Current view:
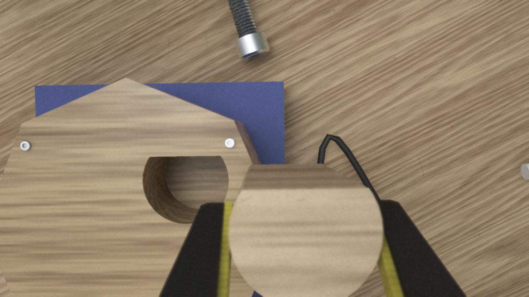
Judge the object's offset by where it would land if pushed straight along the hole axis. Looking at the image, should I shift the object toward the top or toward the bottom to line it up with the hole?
Shift it toward the top of the image.
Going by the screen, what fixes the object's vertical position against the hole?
Bring it higher
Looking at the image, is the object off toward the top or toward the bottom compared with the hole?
It's off toward the bottom of the image.
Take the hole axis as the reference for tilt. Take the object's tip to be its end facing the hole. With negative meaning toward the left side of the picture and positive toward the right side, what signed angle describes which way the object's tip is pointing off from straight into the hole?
-2°
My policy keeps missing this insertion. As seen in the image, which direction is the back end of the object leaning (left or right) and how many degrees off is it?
Right, 2 degrees
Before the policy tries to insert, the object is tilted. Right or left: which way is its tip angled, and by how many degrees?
Left, 2 degrees
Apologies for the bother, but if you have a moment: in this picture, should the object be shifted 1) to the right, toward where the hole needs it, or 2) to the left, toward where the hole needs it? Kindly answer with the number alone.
2
